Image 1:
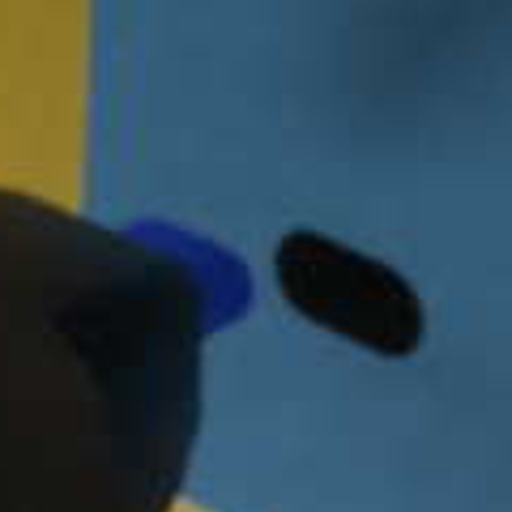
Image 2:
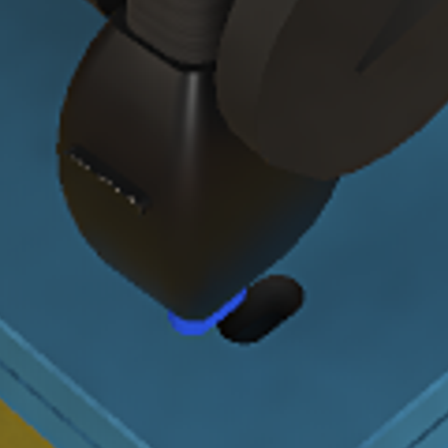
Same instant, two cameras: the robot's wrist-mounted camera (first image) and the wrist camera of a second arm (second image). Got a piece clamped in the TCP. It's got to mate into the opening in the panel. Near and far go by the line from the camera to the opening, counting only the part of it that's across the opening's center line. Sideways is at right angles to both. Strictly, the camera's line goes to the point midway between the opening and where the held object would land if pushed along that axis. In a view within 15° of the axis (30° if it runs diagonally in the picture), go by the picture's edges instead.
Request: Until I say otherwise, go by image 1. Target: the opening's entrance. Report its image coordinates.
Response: x=347, y=293
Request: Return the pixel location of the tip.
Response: x=193, y=266
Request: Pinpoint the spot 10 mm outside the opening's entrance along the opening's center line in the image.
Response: x=189, y=378
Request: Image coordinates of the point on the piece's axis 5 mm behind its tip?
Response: x=112, y=307
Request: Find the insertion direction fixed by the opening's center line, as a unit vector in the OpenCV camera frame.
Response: [0.70, -0.31, 0.64]
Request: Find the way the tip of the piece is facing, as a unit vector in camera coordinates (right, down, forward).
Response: [0.70, -0.31, 0.64]
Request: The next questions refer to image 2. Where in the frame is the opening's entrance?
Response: x=260, y=308
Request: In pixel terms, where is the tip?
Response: x=207, y=306
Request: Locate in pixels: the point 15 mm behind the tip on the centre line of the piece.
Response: x=206, y=172
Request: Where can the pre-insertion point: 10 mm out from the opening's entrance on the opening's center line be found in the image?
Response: x=262, y=224
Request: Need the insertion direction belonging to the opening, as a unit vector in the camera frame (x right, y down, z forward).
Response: [0.00, 0.67, 0.74]
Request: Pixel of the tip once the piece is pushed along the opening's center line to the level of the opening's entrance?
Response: x=208, y=339
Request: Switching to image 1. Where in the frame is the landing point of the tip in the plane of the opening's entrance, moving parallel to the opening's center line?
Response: x=256, y=234
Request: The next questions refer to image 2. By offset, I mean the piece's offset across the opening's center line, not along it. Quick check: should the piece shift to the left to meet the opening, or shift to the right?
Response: It should shift to the right.
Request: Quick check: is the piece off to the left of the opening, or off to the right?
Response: It's off to the left.
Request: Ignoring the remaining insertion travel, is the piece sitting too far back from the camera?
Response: No.
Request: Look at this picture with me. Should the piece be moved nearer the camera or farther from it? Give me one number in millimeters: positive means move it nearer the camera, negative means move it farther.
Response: -3.1 mm
